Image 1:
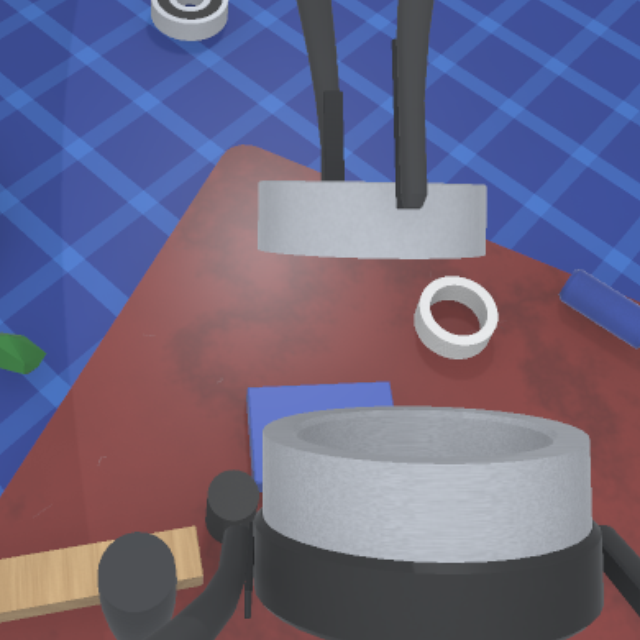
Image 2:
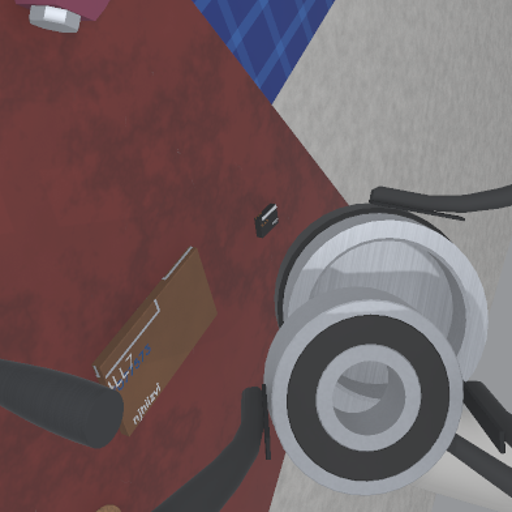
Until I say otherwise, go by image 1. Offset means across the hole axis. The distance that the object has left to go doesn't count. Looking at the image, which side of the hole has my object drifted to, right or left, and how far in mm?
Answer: Left, 9.1 mm

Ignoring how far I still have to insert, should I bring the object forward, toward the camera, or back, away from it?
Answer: I should bring it forward.

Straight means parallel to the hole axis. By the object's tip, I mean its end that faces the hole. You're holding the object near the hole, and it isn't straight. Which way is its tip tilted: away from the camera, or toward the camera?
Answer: away
